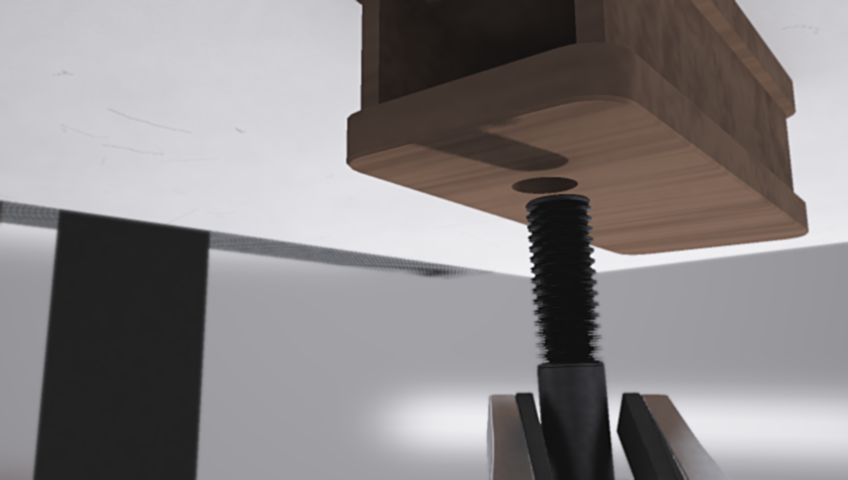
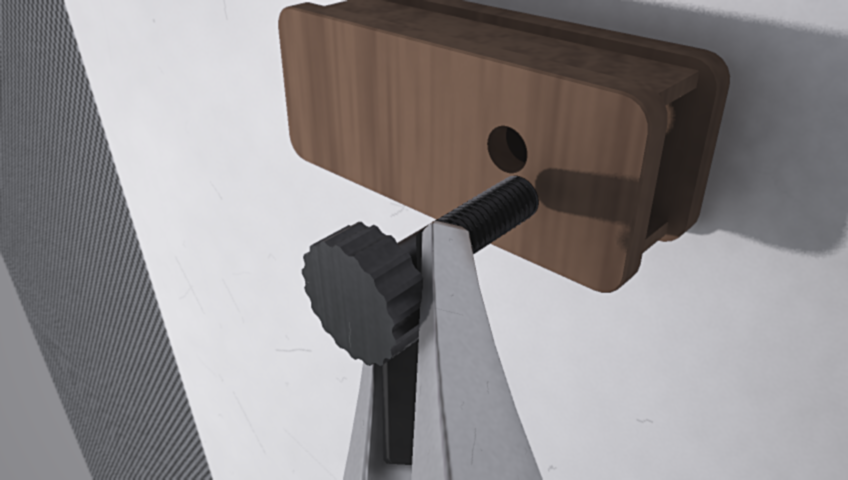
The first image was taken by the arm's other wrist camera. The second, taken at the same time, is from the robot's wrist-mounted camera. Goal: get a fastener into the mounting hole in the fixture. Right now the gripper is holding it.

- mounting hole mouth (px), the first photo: (544, 185)
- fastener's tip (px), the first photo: (557, 201)
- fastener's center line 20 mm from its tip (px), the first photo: (570, 368)
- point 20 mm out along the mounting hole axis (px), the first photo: (550, 335)
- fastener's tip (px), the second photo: (521, 196)
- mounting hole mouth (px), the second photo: (506, 149)
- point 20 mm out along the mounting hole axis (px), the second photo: (431, 188)
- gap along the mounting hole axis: 4 mm
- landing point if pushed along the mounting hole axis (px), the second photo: (535, 187)
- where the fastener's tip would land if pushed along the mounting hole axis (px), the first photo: (556, 167)
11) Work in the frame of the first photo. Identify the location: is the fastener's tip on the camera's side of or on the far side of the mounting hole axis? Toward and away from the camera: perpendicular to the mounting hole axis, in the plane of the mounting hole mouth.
camera's side
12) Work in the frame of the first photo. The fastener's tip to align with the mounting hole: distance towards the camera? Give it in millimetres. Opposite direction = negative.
-8
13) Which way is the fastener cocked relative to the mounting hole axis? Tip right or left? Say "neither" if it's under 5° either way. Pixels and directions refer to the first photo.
neither
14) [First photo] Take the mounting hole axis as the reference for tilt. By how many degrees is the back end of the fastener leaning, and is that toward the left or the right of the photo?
2°, toward the right.
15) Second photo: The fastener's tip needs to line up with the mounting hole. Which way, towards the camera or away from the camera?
away
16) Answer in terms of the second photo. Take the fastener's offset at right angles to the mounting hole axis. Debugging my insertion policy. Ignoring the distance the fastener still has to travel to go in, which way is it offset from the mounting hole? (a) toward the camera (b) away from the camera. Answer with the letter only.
a
